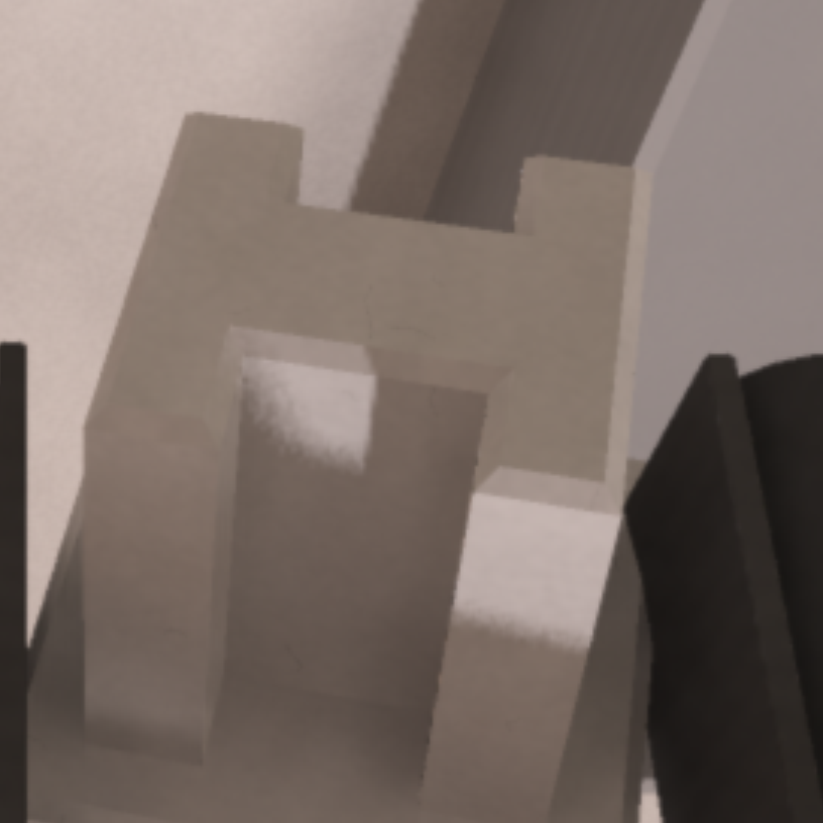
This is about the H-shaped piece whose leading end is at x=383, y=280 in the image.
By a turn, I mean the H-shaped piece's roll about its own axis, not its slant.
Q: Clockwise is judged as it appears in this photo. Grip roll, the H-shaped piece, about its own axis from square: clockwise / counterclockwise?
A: clockwise
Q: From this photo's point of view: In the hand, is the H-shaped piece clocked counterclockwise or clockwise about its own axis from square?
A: clockwise
